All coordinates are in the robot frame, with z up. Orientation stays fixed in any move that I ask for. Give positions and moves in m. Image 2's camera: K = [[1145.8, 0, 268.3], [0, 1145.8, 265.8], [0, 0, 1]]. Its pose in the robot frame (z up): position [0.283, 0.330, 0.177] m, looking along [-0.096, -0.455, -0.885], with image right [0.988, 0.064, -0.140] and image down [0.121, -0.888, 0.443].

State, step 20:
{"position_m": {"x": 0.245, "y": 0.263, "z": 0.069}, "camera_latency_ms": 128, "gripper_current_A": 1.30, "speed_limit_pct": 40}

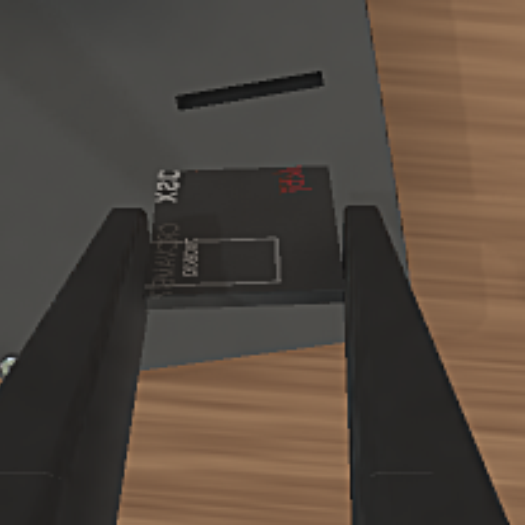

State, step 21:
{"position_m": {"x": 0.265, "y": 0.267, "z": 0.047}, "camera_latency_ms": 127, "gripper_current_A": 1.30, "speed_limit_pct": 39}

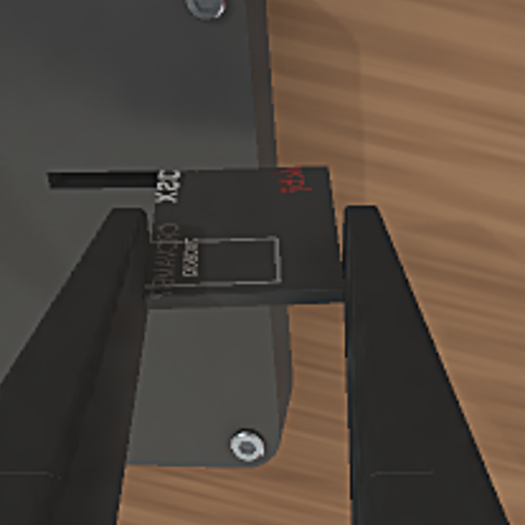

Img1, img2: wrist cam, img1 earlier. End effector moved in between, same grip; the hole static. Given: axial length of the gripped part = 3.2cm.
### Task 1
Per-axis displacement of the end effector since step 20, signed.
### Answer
{"x": 0.020, "y": 0.004, "z": -0.022}
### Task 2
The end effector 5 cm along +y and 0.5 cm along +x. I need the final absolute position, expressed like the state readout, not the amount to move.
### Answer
{"x": 0.270, "y": 0.317, "z": 0.047}
